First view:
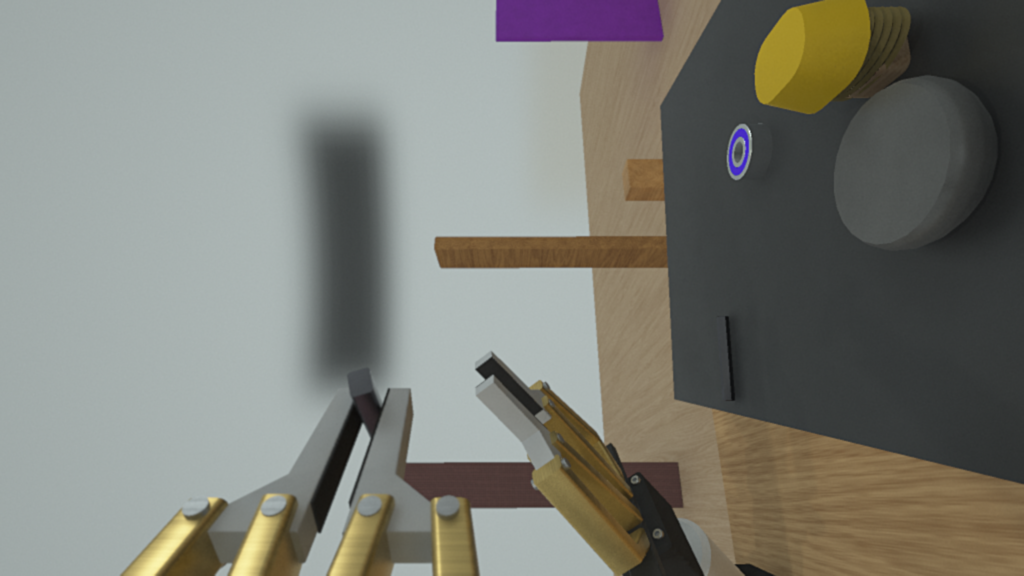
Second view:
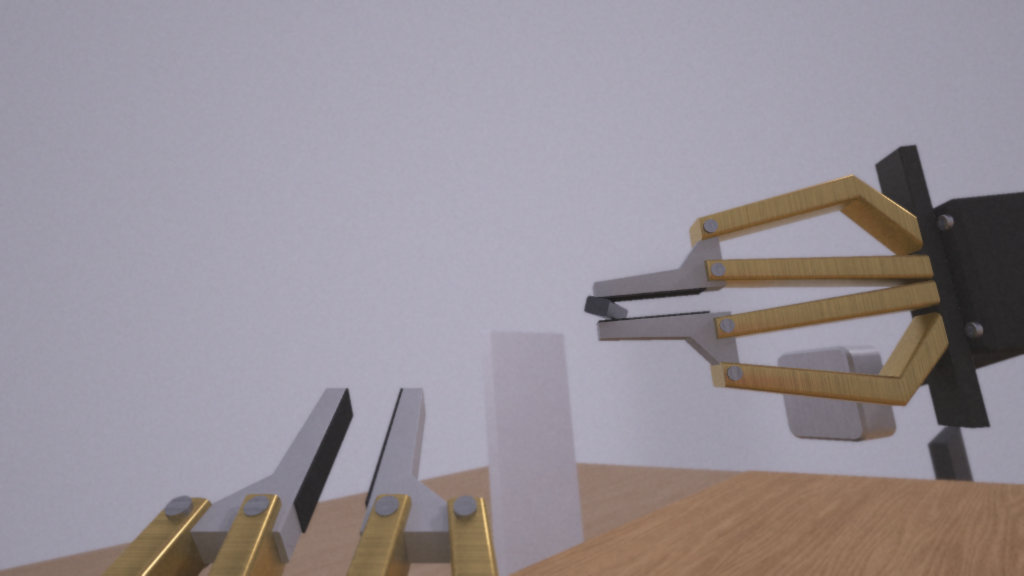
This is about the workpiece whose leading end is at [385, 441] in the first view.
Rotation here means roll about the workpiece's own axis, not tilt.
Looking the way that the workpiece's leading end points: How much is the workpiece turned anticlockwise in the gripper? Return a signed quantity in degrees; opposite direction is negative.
+20
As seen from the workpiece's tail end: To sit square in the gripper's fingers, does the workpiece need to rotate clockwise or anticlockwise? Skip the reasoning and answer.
clockwise
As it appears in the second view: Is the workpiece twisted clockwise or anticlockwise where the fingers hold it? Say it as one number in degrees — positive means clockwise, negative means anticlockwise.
+20
